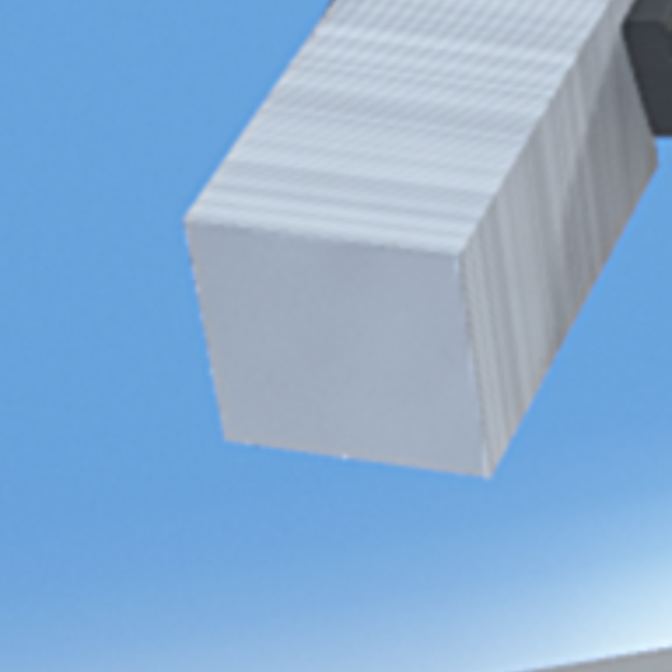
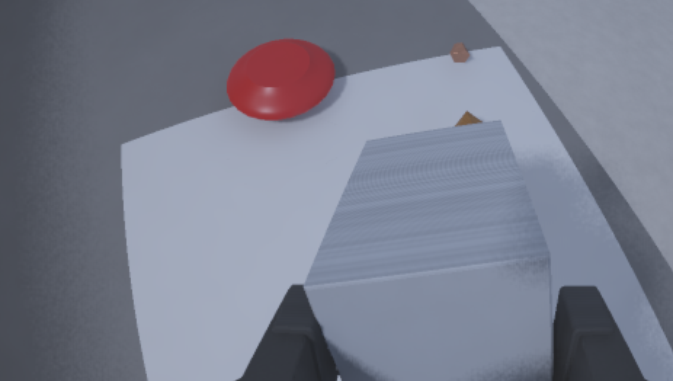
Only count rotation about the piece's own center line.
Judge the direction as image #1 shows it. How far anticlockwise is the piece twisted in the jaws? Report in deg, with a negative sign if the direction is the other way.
-9
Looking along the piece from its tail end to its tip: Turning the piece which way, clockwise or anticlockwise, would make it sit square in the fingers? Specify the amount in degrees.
Clockwise, 9°
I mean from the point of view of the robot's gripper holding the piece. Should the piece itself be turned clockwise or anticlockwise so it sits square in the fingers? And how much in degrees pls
Clockwise, 9°
